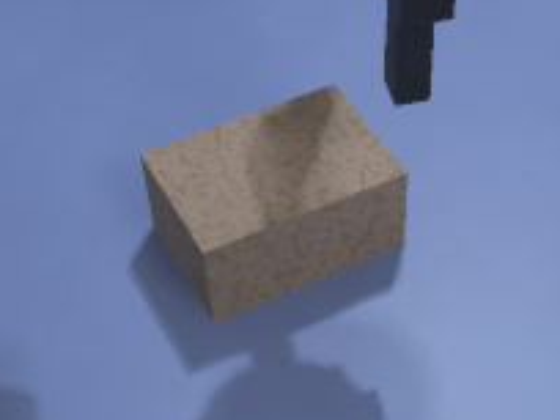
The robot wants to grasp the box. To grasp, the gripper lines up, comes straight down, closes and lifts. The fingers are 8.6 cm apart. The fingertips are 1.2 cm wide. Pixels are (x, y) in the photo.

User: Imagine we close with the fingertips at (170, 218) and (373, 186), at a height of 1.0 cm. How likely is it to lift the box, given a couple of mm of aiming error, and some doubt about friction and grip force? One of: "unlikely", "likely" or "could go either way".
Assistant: unlikely
